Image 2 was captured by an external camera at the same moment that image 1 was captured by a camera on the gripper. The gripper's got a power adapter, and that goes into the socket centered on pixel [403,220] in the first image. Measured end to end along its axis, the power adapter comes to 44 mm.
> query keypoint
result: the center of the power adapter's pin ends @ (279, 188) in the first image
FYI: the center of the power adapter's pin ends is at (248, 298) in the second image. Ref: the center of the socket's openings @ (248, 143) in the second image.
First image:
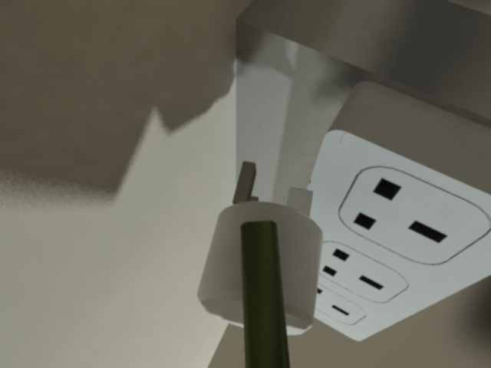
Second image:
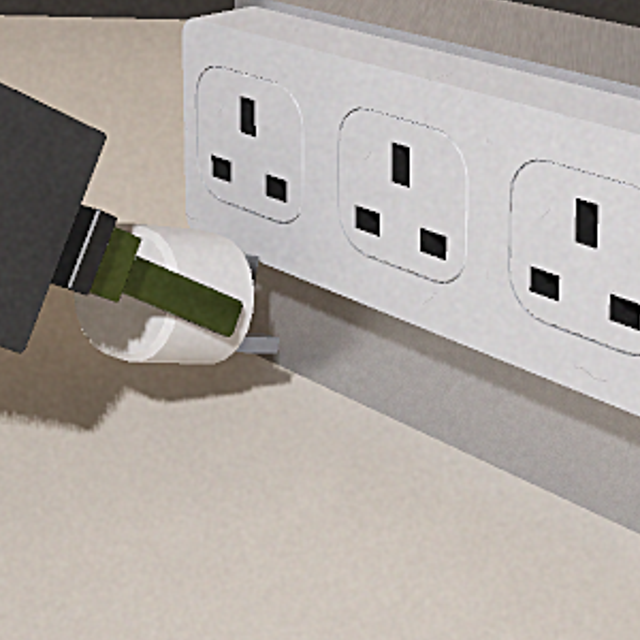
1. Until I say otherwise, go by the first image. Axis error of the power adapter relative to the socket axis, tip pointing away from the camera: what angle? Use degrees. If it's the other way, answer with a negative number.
0
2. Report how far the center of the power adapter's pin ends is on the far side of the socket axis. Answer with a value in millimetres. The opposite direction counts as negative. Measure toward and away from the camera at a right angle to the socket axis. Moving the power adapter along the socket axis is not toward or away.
6.2
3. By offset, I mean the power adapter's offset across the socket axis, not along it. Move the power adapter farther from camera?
No
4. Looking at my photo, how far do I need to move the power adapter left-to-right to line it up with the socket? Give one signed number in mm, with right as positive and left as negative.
+39.8 mm
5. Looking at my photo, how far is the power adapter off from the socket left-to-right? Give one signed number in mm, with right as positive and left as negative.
-39.8 mm
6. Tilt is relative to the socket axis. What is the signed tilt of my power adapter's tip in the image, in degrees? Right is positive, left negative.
-18°
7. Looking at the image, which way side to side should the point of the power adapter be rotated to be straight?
Right
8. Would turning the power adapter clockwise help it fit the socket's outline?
Yes.
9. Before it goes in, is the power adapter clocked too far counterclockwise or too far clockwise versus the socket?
counterclockwise
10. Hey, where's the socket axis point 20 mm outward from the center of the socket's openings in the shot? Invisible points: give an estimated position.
(381, 275)
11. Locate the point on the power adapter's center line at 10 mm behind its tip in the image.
(274, 213)
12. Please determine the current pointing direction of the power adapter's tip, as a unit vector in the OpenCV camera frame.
[0.21, -0.84, 0.49]
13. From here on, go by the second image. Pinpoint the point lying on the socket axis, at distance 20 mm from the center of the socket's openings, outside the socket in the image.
(188, 159)
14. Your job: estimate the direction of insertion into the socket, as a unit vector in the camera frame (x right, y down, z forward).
[0.78, -0.16, 0.61]
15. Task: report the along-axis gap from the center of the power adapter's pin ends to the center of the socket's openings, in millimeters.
5.9 mm
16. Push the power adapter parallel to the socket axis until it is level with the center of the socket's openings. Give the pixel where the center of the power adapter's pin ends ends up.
(265, 292)
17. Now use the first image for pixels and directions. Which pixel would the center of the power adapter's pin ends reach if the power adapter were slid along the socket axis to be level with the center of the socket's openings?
(286, 175)
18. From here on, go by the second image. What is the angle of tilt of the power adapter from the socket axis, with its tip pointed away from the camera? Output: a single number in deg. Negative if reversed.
8
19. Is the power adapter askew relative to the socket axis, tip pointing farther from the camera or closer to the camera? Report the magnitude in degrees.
farther, 8 degrees
